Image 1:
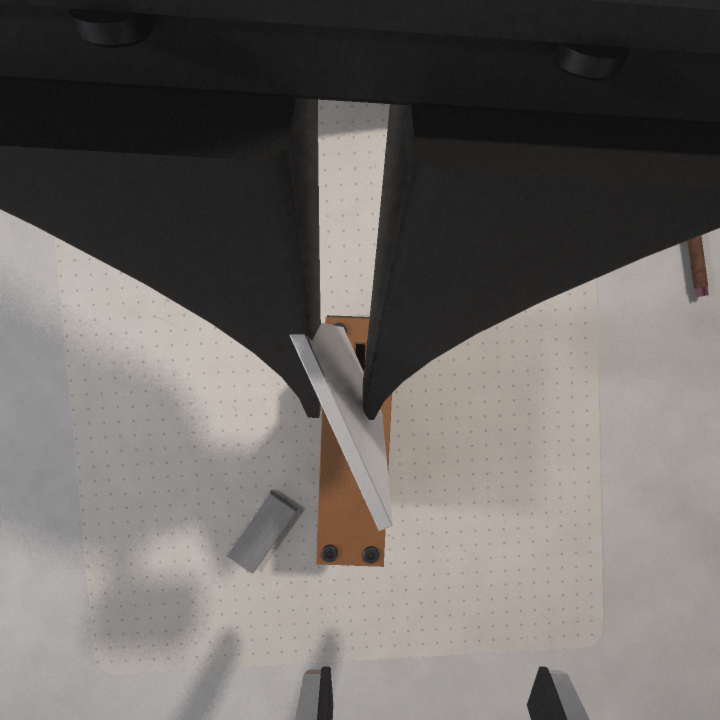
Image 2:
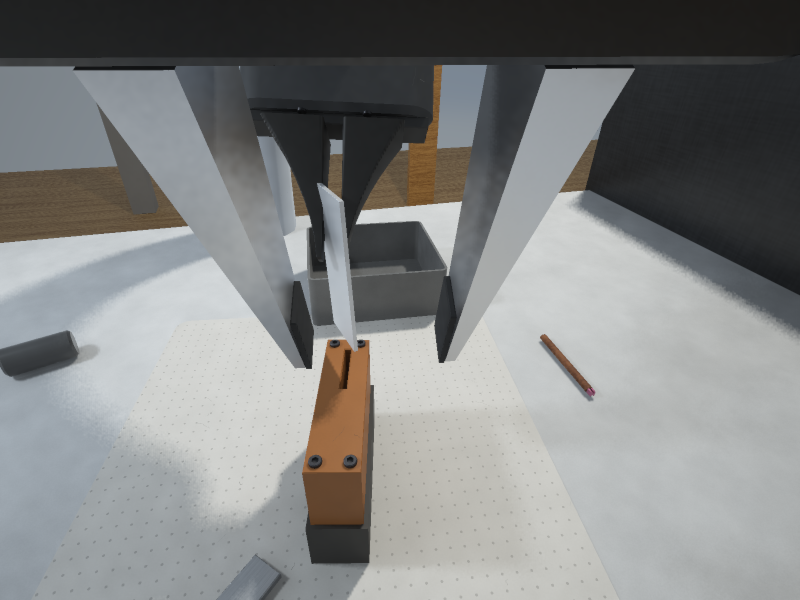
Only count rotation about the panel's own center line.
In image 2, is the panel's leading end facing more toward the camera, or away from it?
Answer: away

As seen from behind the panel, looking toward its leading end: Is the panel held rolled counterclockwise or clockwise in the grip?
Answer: counterclockwise

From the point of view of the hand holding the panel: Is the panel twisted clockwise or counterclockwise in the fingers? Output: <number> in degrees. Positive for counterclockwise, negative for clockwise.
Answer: 27
